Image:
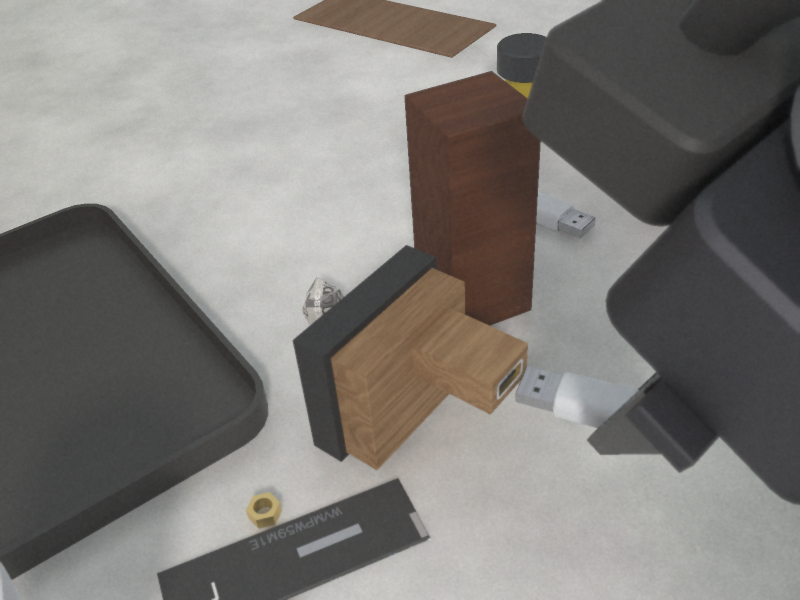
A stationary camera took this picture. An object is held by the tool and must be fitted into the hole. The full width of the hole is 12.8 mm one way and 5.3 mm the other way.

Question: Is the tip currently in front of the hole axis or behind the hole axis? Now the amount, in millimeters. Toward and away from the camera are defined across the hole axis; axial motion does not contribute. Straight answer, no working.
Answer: in front, 0.2 mm
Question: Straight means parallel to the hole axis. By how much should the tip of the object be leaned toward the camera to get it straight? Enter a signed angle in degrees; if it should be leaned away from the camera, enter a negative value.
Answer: -9°
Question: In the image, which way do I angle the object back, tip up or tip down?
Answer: Tip up
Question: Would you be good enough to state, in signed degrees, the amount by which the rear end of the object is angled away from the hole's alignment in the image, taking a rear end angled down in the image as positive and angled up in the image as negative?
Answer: -11°
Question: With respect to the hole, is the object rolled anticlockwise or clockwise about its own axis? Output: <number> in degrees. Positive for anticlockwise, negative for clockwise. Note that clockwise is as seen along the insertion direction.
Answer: 3
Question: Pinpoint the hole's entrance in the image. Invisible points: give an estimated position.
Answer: [509, 379]
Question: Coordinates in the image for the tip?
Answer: [521, 383]
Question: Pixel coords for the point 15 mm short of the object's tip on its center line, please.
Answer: [568, 396]
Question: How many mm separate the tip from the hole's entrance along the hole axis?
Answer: 4.1 mm
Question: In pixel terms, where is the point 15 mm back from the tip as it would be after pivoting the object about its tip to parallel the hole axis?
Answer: [563, 404]
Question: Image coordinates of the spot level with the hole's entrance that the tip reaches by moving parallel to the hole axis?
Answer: [510, 378]
